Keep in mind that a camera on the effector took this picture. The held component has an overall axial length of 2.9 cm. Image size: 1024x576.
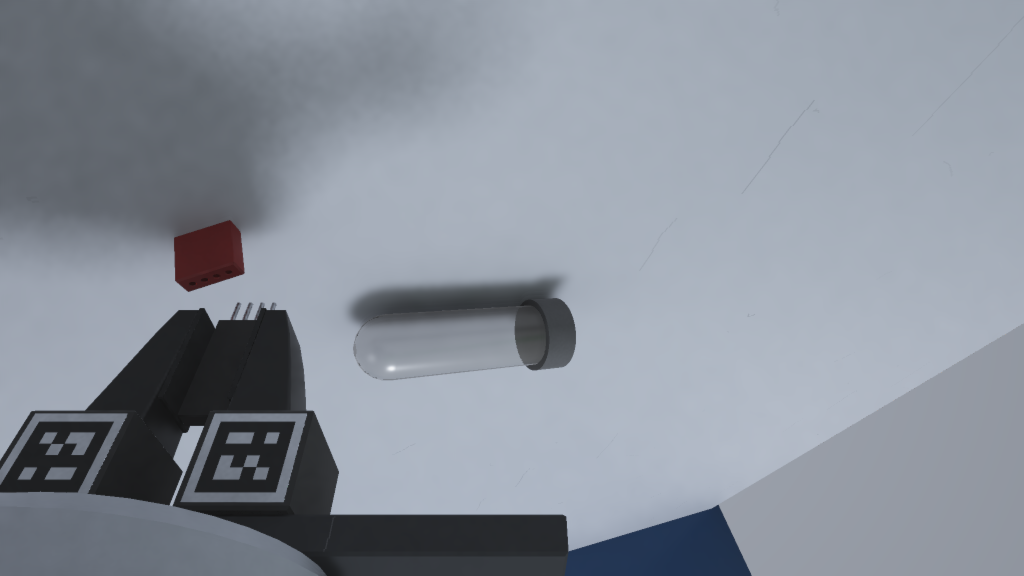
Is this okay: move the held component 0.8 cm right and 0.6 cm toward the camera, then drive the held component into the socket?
Not yet. That move goes the wrong way. Tilt the held component's back end 20 degrees right and 7 degrees away from the camera, pivoting on its tip. Twist it 9 degrees counterclockwise, as seen from its back end. Move the held component 0.8 cm left and 0.6 cm toward the camera. Then guide it straight in.

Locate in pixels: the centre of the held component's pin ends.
[256, 303]

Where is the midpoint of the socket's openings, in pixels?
[210, 278]

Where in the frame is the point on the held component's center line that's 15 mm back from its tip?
[235, 359]

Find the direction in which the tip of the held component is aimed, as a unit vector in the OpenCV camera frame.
[0.00, -0.72, 0.70]

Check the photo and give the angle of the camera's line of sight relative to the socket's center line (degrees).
54 degrees

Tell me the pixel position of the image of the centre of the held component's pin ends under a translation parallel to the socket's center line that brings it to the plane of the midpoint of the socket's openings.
[255, 291]
